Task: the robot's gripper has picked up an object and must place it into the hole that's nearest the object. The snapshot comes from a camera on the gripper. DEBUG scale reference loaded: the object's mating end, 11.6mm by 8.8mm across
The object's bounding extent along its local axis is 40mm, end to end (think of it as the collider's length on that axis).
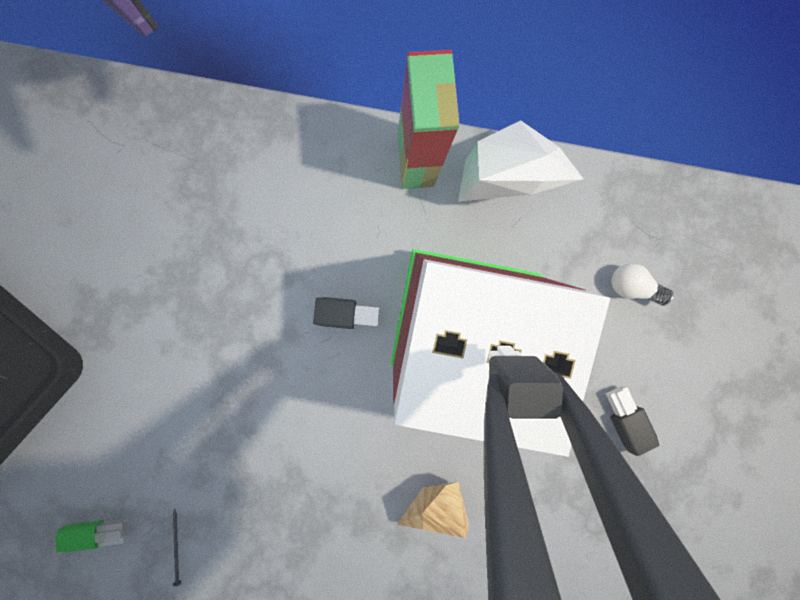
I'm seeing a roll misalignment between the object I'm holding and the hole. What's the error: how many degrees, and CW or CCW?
11° CCW
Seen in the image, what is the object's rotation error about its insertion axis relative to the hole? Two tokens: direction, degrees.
anticlockwise 11
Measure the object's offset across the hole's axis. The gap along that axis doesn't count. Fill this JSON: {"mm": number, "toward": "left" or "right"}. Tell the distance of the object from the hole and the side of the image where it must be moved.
{"mm": 3.6, "toward": "right"}
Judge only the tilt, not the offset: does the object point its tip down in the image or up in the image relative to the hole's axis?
Up
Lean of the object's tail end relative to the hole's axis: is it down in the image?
Yes
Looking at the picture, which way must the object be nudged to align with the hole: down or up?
Down
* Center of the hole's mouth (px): (504, 356)
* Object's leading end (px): (503, 358)
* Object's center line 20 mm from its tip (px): (517, 377)
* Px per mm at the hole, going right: 2.3
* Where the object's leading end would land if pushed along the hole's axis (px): (495, 350)
